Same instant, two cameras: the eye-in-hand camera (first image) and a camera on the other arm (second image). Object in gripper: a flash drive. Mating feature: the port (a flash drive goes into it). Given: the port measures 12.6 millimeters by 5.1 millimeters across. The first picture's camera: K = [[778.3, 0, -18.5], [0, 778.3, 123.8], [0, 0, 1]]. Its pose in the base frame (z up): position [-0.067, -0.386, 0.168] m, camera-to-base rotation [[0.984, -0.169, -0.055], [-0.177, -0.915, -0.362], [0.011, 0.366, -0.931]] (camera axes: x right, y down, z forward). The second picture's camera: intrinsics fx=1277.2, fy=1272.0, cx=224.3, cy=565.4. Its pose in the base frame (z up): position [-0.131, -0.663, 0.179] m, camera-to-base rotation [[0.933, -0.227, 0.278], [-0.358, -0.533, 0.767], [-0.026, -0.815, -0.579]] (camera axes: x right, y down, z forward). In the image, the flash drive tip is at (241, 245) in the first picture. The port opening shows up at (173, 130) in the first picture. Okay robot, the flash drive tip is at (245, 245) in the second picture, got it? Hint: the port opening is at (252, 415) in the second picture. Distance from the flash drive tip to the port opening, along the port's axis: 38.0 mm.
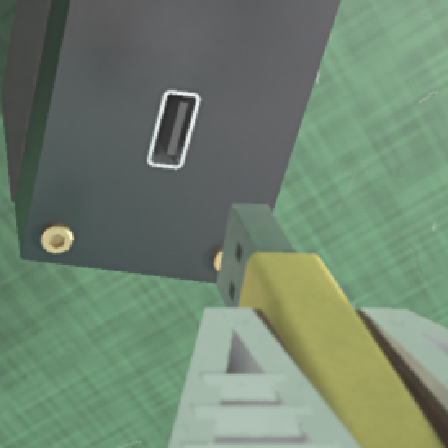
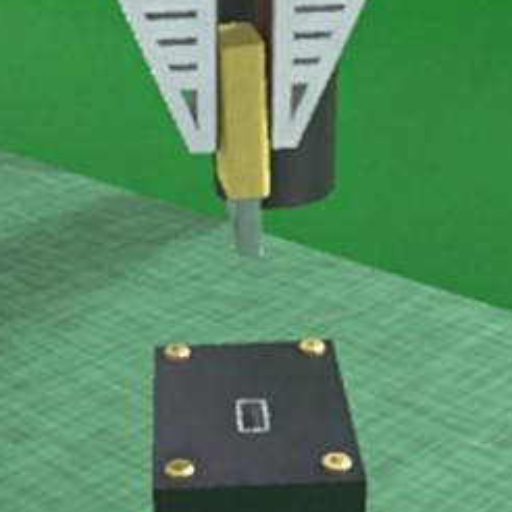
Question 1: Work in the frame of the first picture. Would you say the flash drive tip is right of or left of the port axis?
Left

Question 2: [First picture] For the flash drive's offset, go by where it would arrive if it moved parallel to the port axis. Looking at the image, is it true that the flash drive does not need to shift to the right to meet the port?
No

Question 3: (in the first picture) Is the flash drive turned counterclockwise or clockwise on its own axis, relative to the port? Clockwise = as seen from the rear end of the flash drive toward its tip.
Counterclockwise

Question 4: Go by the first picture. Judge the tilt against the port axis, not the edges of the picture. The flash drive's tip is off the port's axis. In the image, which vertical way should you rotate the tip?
Down
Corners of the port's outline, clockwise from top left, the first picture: (167, 92), (197, 97), (179, 166), (149, 162)
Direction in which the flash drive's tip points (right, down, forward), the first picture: [0.02, -0.41, 0.91]
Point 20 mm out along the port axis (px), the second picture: (251, 329)
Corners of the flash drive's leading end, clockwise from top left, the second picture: (229, 234), (251, 231), (262, 256), (239, 259)
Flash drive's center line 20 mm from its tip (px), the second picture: (241, 144)
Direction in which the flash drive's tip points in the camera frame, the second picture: [0.05, 0.79, 0.62]
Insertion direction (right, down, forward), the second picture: [0.03, 0.82, 0.58]
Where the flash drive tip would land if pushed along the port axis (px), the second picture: (248, 415)
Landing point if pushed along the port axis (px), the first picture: (168, 129)

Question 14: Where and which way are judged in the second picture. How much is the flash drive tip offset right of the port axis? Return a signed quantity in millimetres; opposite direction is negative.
-1

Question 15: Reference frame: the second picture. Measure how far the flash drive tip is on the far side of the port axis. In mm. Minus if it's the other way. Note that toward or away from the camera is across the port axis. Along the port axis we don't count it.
0
